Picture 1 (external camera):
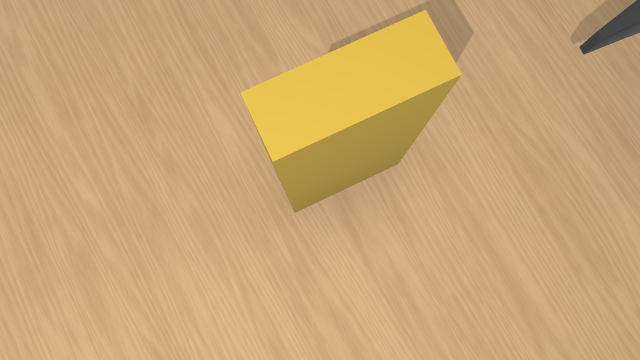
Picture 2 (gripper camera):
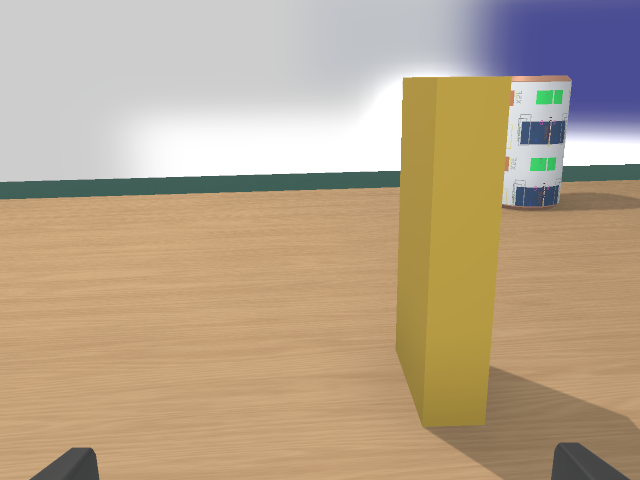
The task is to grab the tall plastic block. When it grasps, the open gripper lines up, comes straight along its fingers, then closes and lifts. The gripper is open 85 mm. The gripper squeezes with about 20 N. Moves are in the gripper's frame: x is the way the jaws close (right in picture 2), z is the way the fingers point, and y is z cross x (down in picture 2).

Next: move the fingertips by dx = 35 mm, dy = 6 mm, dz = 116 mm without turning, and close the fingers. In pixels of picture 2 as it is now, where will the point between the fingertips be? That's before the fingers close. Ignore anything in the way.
(414, 287)

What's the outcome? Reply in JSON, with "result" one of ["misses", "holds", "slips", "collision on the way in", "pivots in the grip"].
{"result": "holds"}
